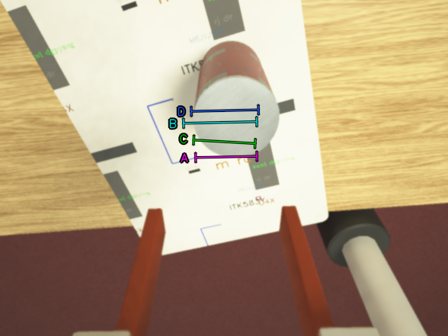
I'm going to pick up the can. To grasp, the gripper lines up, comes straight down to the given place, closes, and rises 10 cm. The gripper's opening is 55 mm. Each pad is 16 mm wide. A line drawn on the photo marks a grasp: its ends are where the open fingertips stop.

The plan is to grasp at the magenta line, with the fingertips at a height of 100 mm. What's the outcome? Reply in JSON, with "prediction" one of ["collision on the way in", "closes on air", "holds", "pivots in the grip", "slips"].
{"prediction": "closes on air"}
